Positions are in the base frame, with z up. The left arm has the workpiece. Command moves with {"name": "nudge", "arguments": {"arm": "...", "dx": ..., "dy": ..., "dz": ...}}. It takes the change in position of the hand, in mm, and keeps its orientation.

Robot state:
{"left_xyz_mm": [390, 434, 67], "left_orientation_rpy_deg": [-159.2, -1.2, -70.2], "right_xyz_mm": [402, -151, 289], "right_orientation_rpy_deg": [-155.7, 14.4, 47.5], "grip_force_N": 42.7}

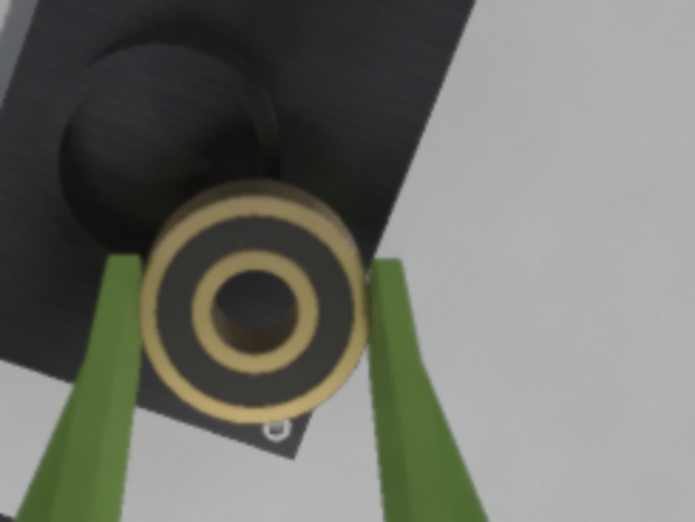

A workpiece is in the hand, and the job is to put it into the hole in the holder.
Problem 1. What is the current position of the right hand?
[402, -151, 289]
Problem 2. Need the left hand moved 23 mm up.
{"name": "nudge", "arguments": {"arm": "left", "dx": 0, "dy": 0, "dz": 23}}
